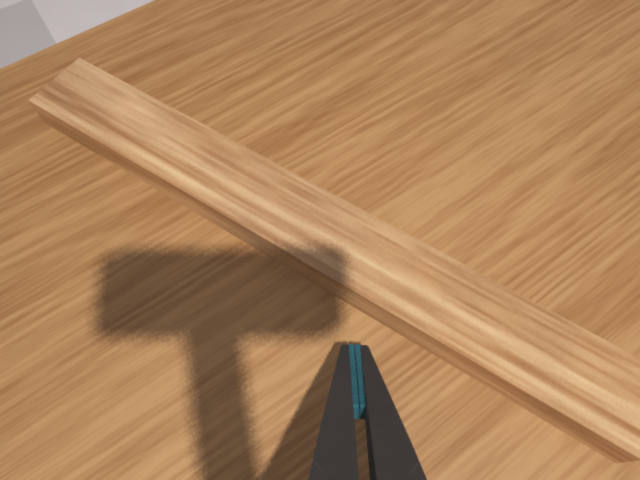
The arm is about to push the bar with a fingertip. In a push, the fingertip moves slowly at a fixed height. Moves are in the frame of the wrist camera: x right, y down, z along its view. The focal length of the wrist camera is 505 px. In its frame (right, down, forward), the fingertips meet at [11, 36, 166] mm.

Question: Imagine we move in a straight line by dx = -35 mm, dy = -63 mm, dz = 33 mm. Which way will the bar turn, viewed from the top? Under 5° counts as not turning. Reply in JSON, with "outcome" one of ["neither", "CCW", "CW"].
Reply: {"outcome": "neither"}

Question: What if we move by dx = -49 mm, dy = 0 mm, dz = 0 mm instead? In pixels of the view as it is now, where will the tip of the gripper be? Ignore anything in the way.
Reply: [205, 349]
